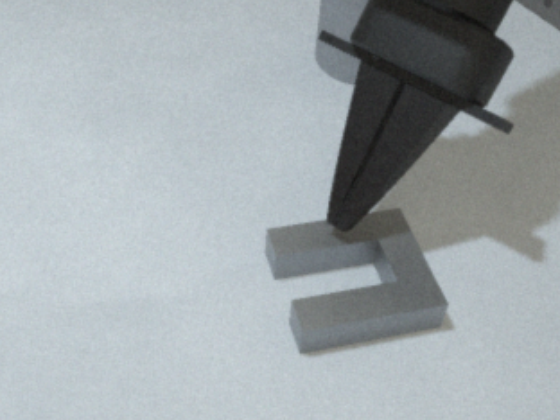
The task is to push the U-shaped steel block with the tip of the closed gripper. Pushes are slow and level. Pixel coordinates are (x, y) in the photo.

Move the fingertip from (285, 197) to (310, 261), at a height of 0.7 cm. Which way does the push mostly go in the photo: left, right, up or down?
down

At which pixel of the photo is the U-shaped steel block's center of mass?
(360, 275)

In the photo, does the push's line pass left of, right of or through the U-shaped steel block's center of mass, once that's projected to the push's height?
Left of it

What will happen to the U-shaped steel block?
It slides, and turns counterclockwise by about 15° (seen from above).
